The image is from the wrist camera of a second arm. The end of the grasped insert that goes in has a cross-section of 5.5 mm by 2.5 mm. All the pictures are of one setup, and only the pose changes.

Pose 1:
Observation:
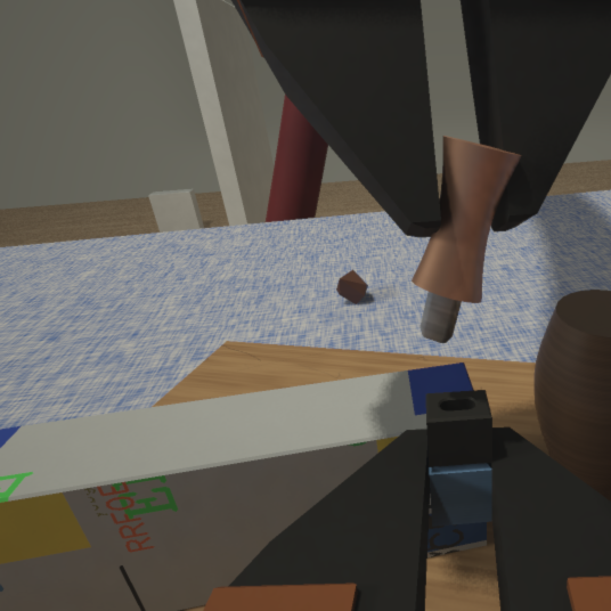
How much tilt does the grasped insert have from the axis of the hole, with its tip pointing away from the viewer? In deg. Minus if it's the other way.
0

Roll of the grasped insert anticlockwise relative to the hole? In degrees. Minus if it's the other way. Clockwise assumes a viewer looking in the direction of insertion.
-19

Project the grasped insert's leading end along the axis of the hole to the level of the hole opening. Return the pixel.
[437, 402]

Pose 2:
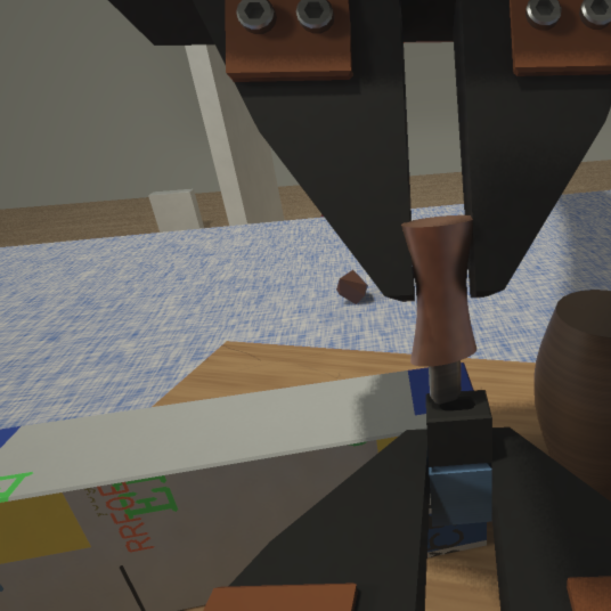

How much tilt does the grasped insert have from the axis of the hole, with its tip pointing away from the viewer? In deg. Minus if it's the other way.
0

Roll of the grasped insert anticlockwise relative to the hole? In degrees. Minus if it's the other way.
19

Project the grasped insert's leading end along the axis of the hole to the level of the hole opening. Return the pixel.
[446, 403]

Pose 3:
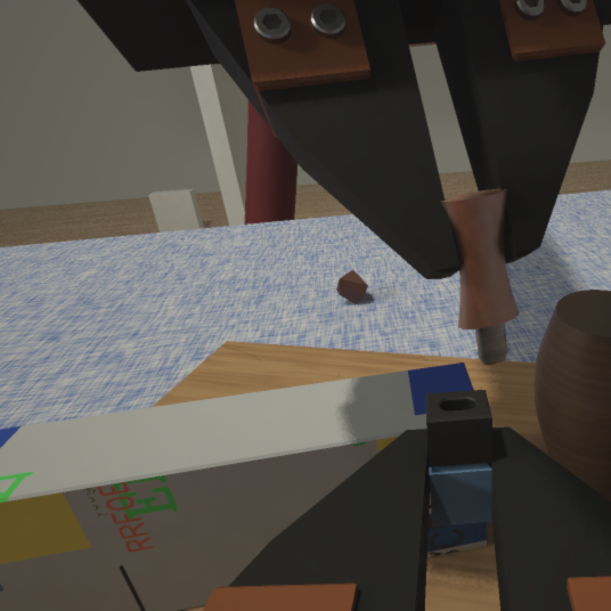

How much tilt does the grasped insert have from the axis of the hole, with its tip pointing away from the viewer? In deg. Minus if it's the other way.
-1

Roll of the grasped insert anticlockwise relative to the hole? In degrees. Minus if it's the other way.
13

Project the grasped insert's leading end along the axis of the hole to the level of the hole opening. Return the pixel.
[494, 376]

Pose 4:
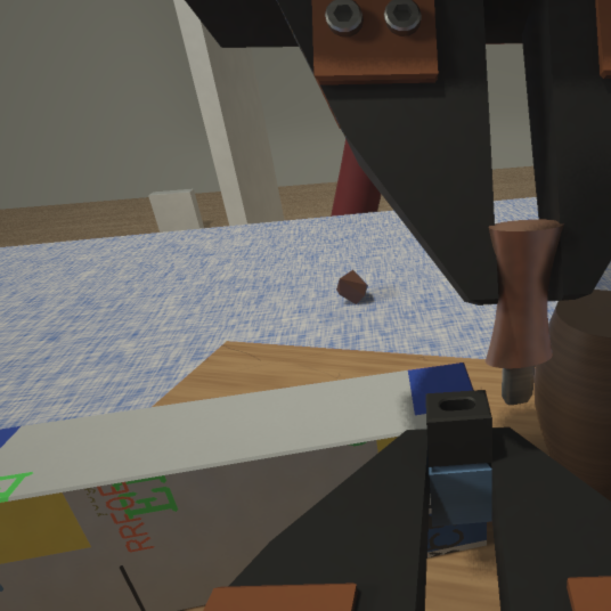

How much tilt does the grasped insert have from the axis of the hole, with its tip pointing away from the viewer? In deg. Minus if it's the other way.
2

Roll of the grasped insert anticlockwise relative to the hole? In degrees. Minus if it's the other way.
10

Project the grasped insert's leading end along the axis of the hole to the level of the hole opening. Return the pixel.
[516, 401]

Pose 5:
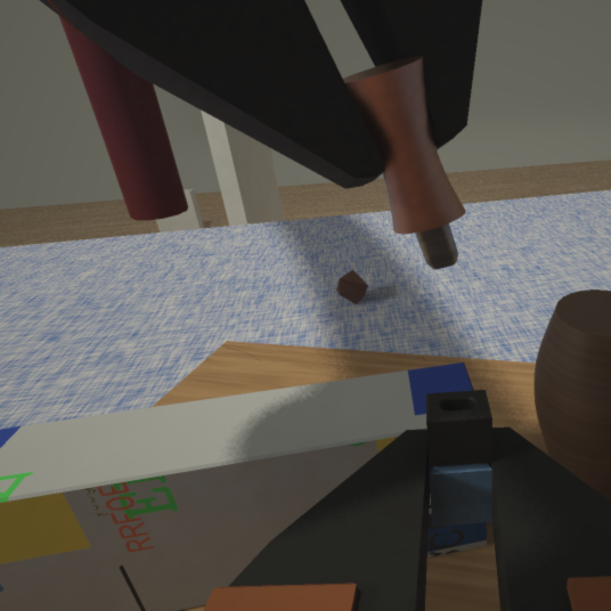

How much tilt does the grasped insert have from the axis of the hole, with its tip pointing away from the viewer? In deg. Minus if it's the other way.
16

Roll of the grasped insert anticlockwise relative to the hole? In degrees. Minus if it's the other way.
-2

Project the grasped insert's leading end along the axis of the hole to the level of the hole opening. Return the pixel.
[448, 385]

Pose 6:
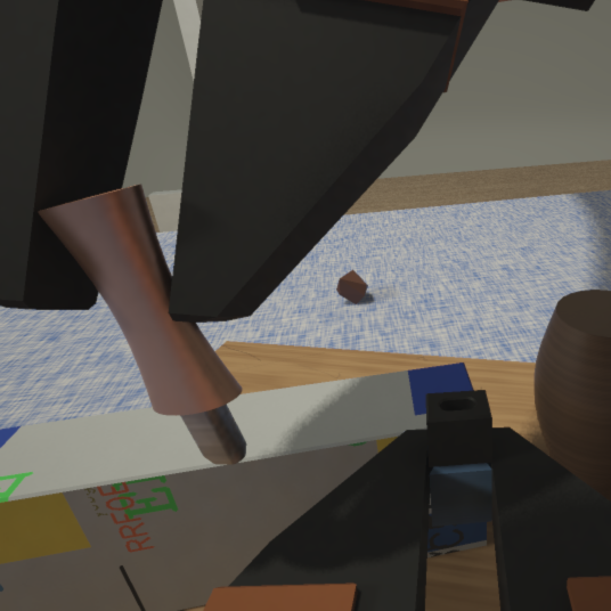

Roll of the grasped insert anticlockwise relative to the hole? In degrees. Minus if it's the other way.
-20

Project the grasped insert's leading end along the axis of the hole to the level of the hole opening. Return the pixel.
[245, 526]
